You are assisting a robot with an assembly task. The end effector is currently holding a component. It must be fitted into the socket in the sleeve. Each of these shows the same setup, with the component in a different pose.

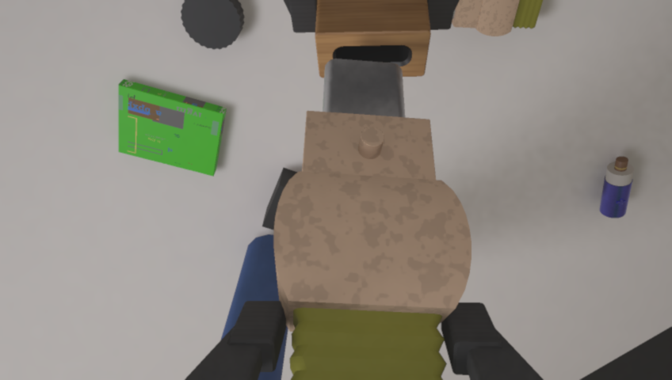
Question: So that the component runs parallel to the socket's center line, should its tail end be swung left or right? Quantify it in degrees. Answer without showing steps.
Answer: 0°

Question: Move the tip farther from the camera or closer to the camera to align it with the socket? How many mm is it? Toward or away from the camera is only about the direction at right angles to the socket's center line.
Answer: farther, 5.0 mm

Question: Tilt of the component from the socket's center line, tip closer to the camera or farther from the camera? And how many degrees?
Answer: 0°

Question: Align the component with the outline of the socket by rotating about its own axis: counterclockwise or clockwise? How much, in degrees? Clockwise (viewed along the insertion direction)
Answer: counterclockwise, 7°

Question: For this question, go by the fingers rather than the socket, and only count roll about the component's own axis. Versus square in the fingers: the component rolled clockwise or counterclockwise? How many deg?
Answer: clockwise, 7°

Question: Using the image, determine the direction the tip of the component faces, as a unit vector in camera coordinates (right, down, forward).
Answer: [0.02, -0.86, 0.51]

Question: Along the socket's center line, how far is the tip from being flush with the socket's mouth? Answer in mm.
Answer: 10.3 mm

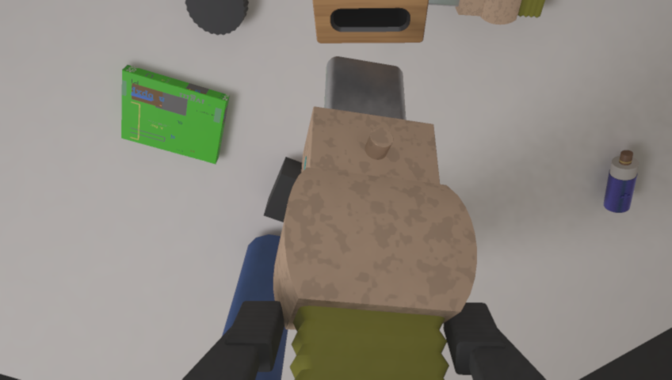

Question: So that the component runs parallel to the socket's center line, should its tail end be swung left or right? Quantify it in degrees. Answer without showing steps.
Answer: left, 1°

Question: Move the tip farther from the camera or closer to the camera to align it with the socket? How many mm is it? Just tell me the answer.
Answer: closer, 2.0 mm

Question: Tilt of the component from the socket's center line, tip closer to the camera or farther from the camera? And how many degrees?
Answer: 0°

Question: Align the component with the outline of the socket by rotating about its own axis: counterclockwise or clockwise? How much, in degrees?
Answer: counterclockwise, 14°

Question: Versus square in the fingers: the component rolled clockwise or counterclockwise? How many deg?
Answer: clockwise, 14°

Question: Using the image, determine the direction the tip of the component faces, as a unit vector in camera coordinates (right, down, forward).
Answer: [0.02, -0.86, 0.51]

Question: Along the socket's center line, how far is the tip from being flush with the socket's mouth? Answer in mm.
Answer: 18.7 mm

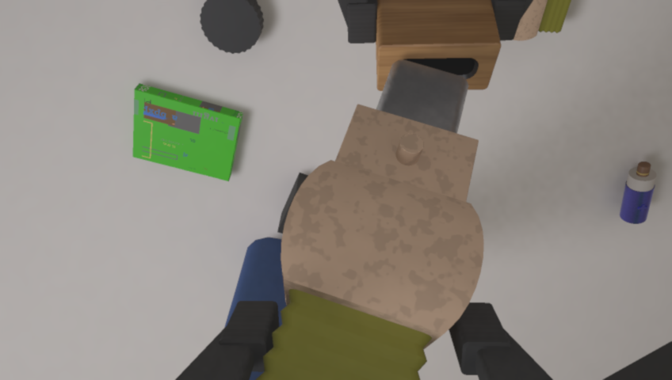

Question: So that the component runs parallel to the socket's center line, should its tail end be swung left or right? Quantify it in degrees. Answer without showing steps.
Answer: right, 16°

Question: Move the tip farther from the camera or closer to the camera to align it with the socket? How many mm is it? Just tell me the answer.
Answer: farther, 3.2 mm

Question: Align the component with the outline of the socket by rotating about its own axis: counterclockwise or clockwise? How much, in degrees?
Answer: counterclockwise, 7°

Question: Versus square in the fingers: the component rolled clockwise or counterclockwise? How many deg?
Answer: clockwise, 7°

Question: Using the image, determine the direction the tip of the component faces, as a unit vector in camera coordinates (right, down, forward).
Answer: [0.30, -0.82, 0.48]

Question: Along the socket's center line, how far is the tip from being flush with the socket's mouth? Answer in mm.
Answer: 5.2 mm

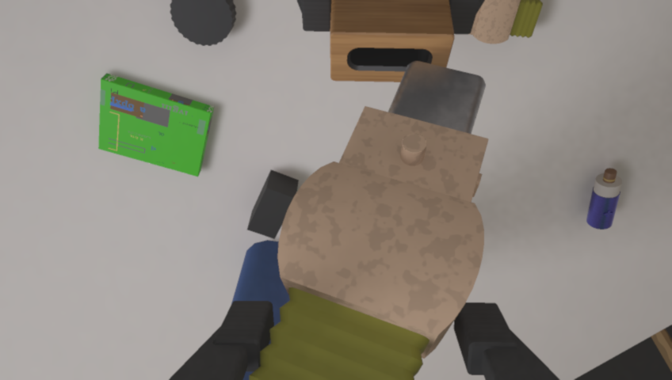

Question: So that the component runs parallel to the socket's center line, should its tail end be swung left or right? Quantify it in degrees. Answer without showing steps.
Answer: right, 20°

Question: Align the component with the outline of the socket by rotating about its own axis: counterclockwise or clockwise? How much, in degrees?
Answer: clockwise, 3°

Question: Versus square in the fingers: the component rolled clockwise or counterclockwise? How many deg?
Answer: 0°

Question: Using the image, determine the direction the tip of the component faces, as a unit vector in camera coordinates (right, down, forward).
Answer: [0.36, -0.81, 0.46]

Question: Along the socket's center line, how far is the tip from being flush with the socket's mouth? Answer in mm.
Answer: 6.5 mm

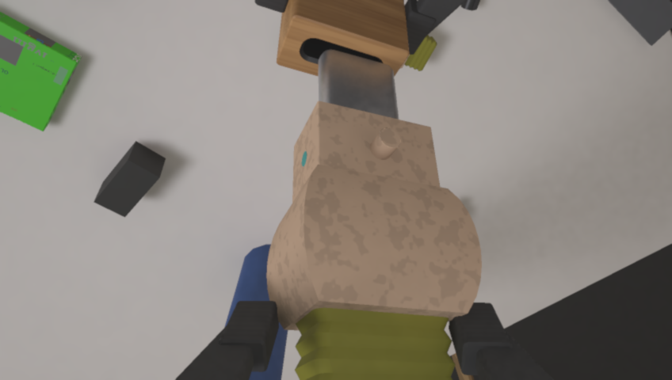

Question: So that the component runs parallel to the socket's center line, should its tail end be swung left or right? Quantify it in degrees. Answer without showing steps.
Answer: left, 2°

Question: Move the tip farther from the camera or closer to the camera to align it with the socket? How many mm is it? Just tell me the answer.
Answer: closer, 1.6 mm

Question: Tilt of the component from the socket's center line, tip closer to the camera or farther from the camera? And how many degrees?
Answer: closer, 2°

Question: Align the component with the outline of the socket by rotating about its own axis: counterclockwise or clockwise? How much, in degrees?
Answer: 0°

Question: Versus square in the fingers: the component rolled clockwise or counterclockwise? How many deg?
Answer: clockwise, 24°

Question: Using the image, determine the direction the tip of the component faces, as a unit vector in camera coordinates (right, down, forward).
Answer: [-0.03, -0.87, 0.49]

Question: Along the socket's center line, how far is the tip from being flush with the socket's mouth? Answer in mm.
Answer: 0.7 mm

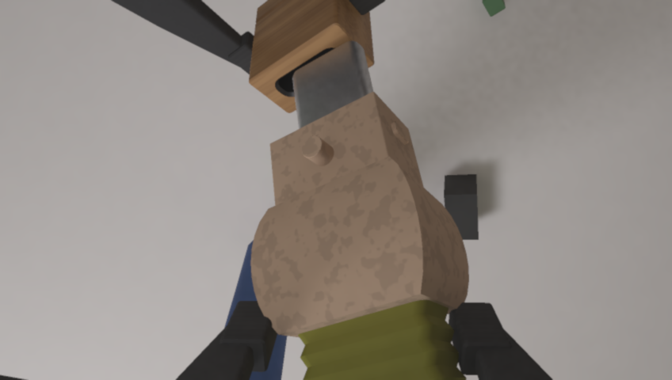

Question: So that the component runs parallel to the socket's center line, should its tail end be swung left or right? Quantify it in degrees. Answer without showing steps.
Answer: left, 7°

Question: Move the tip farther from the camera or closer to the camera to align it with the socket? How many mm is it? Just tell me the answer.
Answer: farther, 5.6 mm

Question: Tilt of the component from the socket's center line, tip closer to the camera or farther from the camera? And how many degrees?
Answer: closer, 4°

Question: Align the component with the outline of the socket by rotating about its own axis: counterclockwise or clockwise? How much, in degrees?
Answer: counterclockwise, 6°

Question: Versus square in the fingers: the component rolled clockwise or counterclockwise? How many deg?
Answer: counterclockwise, 29°

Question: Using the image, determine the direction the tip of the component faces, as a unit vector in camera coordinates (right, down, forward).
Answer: [-0.14, -0.87, 0.47]

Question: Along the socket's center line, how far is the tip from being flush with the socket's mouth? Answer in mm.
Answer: 1.5 mm
